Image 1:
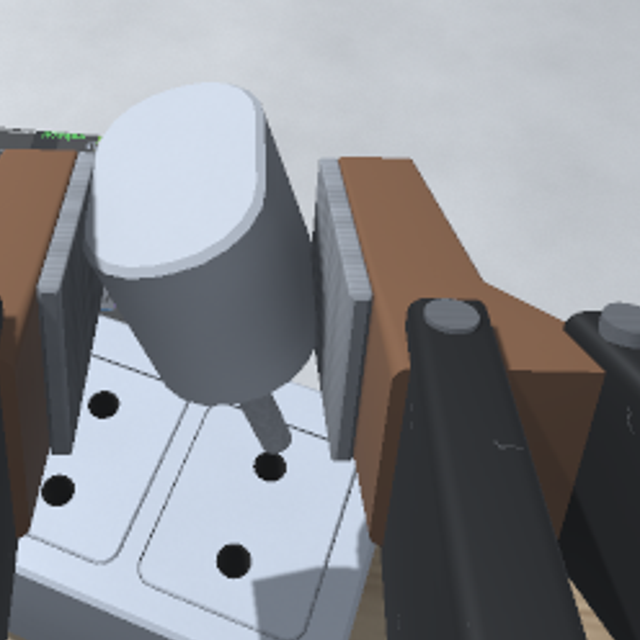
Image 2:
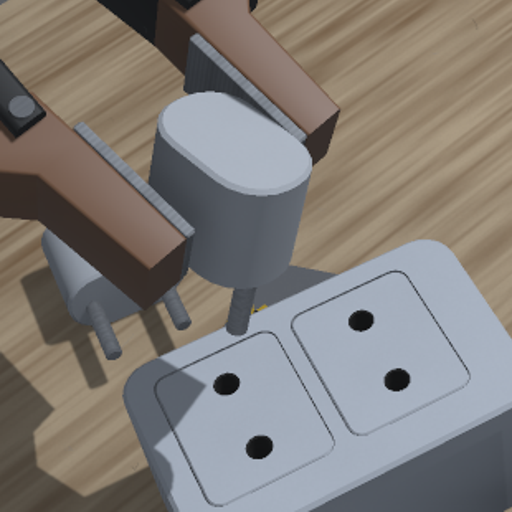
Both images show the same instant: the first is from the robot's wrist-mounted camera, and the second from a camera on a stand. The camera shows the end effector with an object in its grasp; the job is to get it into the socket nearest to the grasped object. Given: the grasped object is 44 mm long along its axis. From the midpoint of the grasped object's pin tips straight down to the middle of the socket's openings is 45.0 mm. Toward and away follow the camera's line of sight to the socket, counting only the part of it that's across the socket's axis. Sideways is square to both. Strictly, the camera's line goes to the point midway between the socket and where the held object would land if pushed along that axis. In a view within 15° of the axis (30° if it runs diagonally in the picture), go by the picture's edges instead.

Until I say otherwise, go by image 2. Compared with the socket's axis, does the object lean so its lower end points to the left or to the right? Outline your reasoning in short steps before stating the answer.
Lower end at (204,303)
30 mm back along its center line: (225,193)
If it were straight, that would be at (176,212)
The difference has a component of 52.9 px to the right
At about 5.32 px/mm, that's 52.9 / 5.32 = 9.9 mm
Its back end leans asin(9.9 / 30) = 19° that way, so its lower end points to the left
So: Left
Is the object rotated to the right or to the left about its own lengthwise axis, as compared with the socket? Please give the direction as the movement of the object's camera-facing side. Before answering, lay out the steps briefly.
Across its lower end, its midline runs from (165,271) to (243,336)
Matched to the socket, that would run from (183,265) to (225,342)
So it's rolled about 21° to the right
So: Right
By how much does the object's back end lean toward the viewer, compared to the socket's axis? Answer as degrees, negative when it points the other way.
-5
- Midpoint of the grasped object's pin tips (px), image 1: (275,383)
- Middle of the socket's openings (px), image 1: (252,512)
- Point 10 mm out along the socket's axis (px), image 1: (255,488)
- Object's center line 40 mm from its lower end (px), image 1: (182,188)
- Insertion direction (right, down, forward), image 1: [-0.01, 0.65, 0.76]
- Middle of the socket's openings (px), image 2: (242,415)
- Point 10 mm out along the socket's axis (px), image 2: (235,391)
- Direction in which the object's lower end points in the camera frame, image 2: [-0.25, 0.78, 0.57]
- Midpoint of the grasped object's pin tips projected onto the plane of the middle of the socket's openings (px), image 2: (239,419)
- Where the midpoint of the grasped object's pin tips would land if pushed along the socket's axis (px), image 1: (258,511)
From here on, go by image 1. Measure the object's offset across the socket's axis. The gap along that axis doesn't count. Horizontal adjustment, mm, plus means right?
-1.1 mm
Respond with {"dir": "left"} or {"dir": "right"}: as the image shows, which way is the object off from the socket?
{"dir": "right"}
